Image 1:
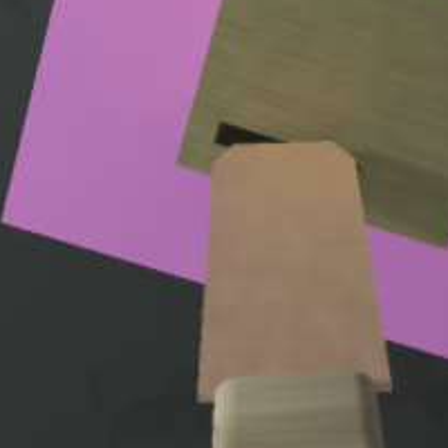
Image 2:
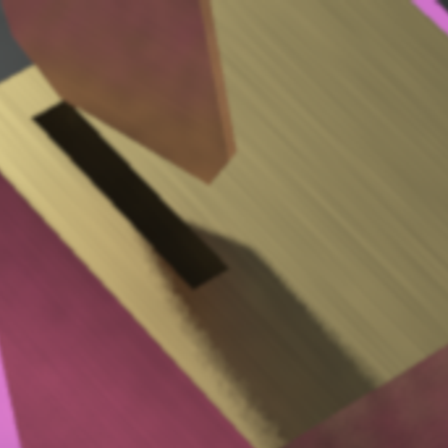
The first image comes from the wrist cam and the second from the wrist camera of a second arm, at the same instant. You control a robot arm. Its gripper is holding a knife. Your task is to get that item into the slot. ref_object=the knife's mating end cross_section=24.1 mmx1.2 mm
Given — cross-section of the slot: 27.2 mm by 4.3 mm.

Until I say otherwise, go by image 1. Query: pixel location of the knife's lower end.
(282, 144)

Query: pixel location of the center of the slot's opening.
(289, 155)

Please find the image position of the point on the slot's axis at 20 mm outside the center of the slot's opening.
(279, 181)

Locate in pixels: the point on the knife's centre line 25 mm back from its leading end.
(286, 210)

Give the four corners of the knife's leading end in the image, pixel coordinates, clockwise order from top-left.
(234, 144), (331, 141), (331, 144), (234, 147)

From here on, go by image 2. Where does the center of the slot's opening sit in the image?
(127, 191)

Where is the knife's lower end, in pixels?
(135, 138)

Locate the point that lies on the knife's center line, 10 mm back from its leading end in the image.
(120, 80)

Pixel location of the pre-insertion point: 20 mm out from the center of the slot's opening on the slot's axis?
(107, 29)

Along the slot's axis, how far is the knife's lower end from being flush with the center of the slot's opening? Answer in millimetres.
4 mm

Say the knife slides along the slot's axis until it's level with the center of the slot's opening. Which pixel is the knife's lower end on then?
(138, 169)

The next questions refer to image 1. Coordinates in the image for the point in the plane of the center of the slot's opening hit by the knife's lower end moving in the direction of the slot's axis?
(284, 140)

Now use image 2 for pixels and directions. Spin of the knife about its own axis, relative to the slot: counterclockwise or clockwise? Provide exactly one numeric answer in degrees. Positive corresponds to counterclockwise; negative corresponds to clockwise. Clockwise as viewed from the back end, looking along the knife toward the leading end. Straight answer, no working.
18.4

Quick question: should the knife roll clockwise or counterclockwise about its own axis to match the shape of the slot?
clockwise

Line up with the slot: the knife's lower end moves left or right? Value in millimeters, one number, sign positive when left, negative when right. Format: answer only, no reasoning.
1

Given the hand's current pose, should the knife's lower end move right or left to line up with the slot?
left

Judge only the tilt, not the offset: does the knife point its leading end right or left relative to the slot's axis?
right

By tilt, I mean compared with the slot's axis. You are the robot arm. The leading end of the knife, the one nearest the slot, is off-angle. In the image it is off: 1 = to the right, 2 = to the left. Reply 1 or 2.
1

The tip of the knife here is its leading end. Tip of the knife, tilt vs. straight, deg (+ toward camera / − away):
-13.7°

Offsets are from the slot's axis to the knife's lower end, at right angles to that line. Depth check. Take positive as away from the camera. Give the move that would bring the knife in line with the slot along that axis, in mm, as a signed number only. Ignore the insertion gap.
-3

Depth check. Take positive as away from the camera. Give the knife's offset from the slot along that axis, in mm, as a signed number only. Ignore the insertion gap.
+3
